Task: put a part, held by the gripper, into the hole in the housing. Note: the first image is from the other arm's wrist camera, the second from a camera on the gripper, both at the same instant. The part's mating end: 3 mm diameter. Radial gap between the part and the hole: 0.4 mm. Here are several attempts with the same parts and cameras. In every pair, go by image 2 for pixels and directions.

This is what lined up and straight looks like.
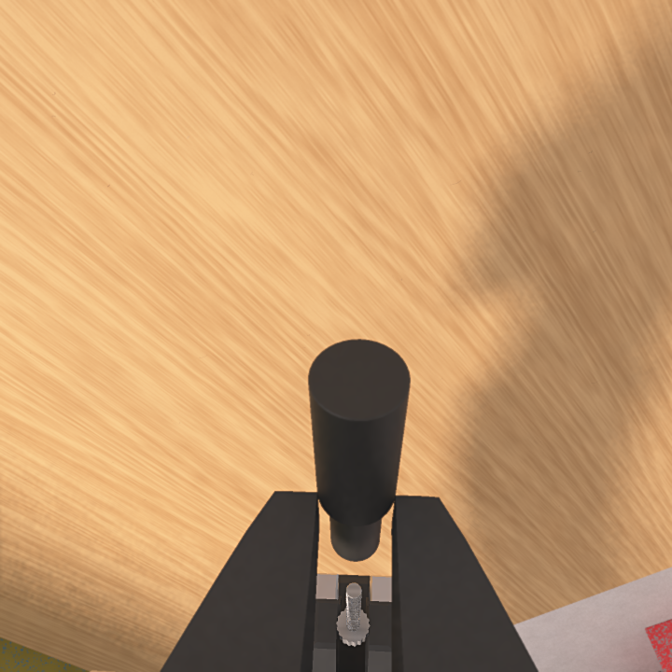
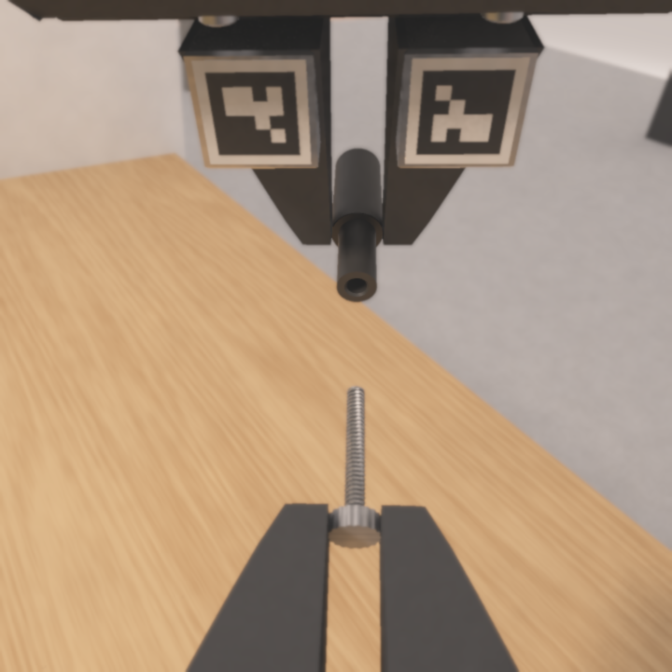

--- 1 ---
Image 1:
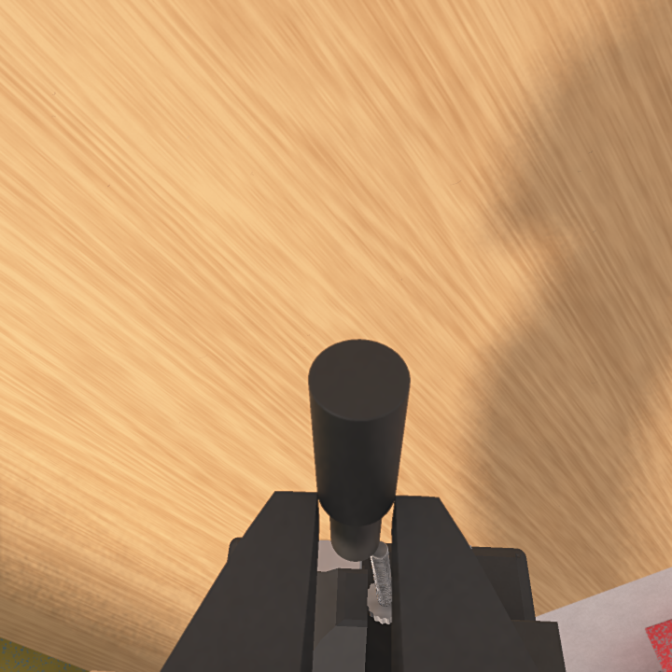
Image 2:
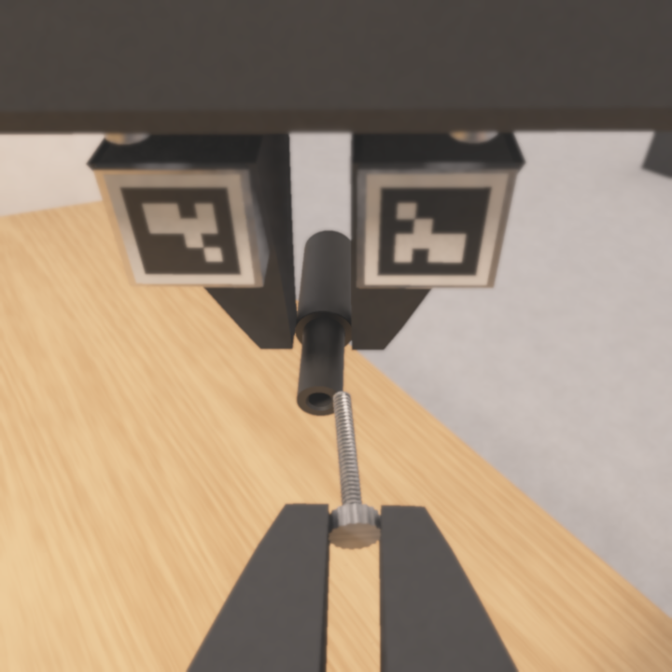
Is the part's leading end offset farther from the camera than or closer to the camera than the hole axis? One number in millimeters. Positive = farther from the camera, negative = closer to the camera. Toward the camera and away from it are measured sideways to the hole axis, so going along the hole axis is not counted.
-2
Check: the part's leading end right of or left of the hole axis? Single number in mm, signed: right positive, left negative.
4
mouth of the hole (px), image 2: (319, 401)

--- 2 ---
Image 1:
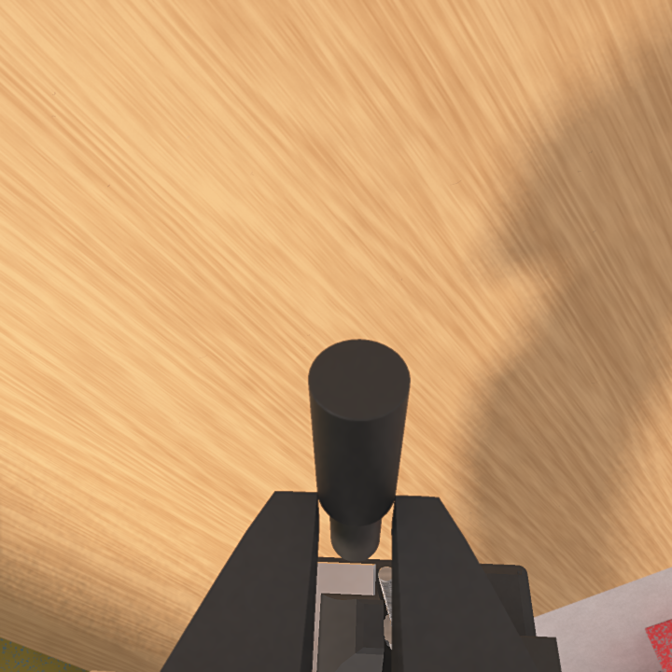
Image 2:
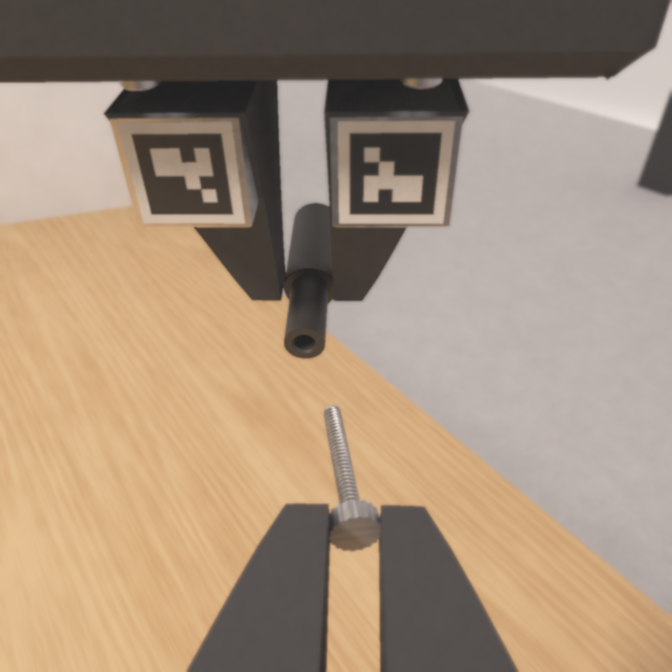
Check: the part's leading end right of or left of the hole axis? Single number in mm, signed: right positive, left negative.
6
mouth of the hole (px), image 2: (304, 344)

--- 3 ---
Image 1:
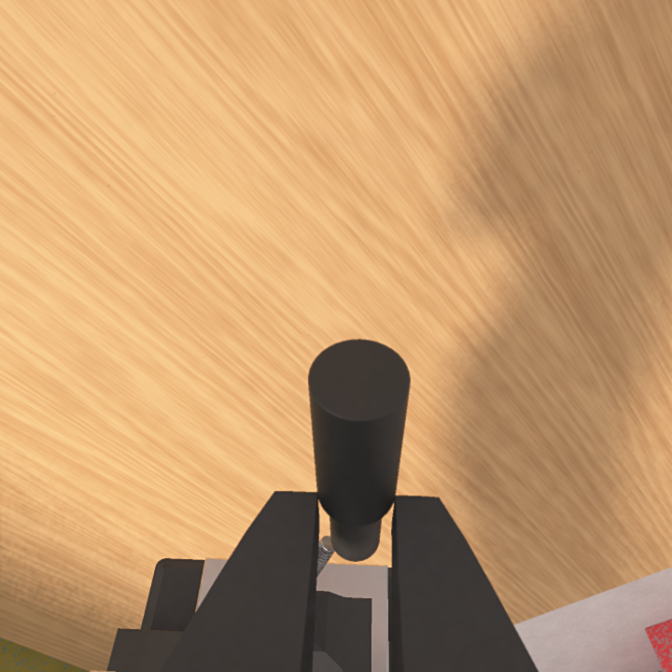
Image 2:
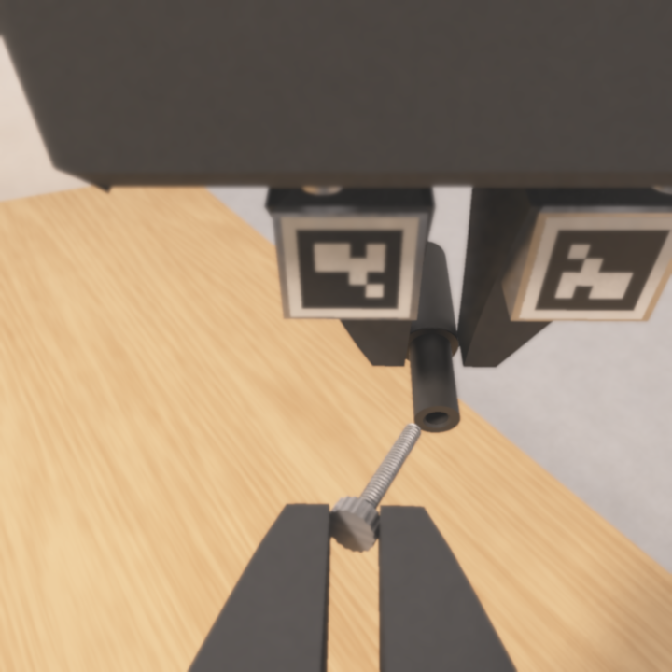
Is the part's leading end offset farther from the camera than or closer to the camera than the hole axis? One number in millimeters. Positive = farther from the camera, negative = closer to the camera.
-1
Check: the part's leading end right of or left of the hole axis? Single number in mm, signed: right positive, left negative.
-4
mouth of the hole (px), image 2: (437, 419)

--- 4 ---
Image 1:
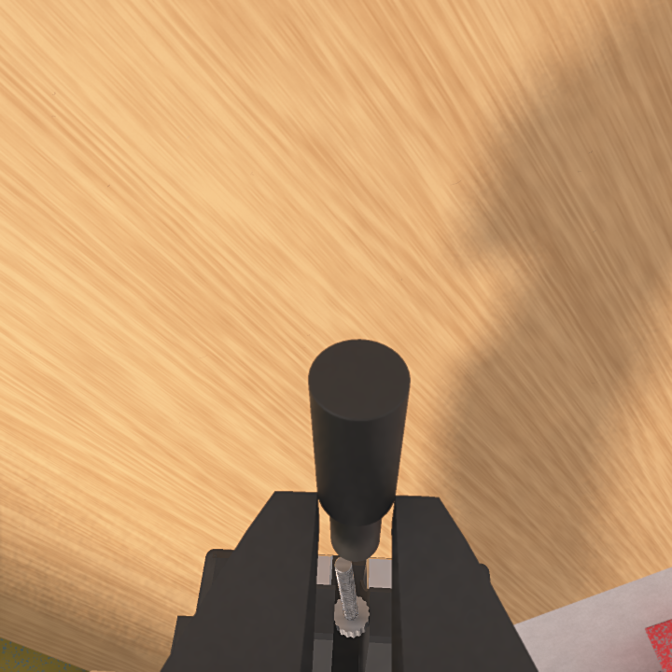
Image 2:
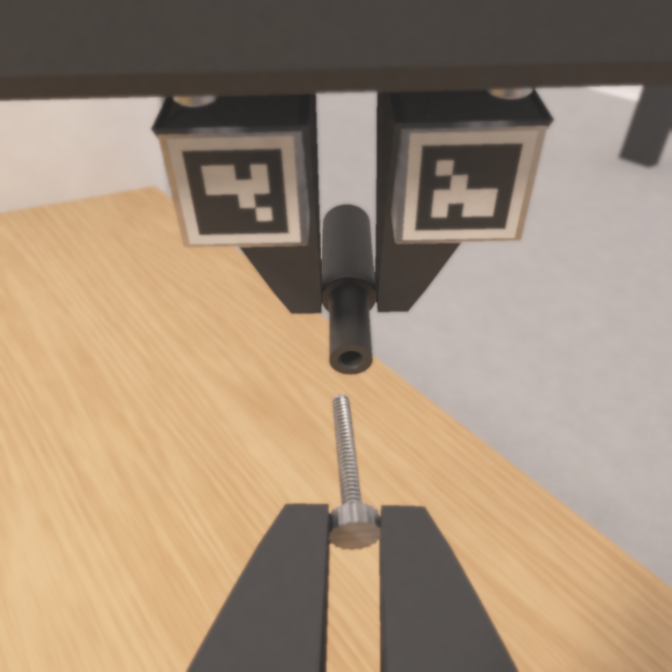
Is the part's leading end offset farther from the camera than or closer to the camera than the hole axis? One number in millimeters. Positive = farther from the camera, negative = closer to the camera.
-1
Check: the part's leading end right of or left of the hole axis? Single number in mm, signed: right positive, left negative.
-2
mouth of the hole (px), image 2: (350, 360)
